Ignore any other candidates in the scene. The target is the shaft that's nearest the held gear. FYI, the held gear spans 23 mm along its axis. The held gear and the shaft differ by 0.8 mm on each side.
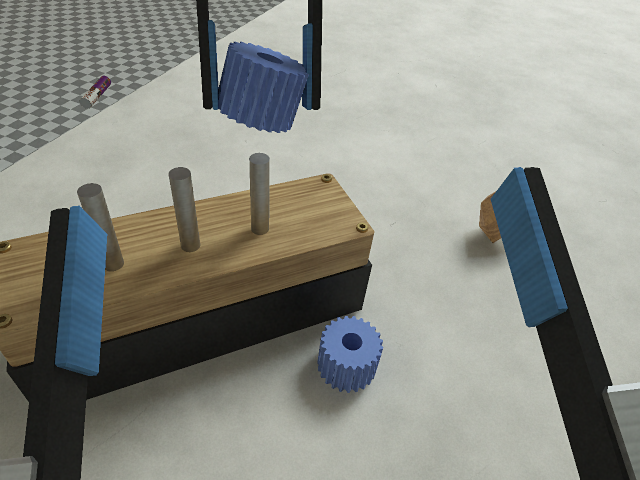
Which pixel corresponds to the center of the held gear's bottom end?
(254, 114)

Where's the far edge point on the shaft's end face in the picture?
(259, 152)

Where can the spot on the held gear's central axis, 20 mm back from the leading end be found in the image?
(267, 66)

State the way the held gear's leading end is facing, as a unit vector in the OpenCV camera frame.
[-0.33, 0.80, 0.50]

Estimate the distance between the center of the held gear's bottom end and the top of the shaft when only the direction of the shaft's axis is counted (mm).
21 mm

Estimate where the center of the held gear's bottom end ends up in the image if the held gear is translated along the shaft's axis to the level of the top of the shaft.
(254, 158)

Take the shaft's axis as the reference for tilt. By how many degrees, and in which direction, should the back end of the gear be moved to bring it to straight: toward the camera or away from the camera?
10°, toward the camera

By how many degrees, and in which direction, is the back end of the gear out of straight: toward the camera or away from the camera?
10°, away from the camera

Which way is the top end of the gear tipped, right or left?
It's tipped right.

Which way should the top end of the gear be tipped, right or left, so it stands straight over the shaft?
It should be tipped left.
